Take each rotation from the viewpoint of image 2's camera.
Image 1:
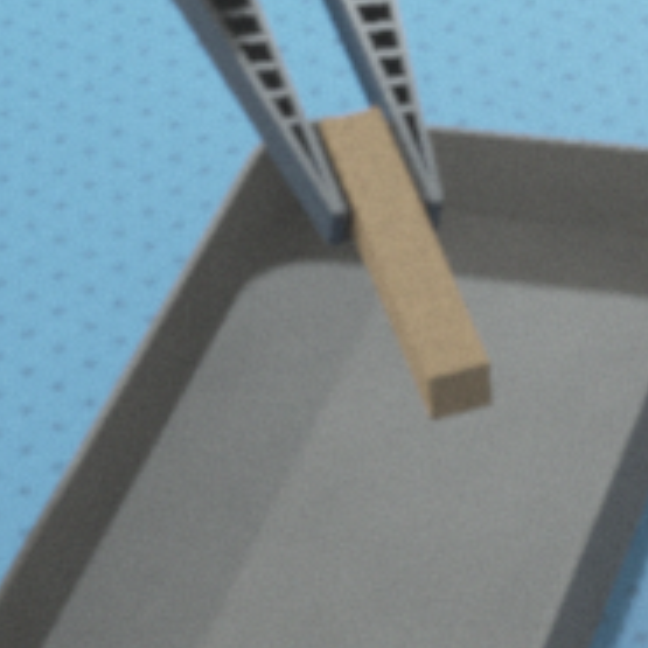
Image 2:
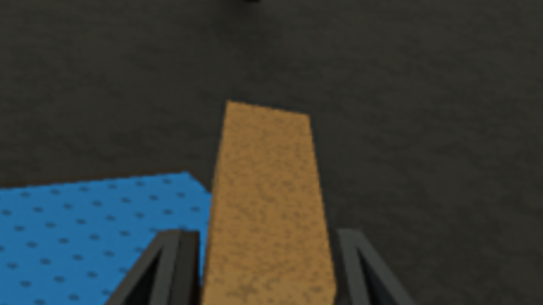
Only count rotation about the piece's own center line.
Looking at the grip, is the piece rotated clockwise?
yes
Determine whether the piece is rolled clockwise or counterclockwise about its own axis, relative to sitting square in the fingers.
clockwise
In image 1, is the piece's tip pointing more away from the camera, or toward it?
toward
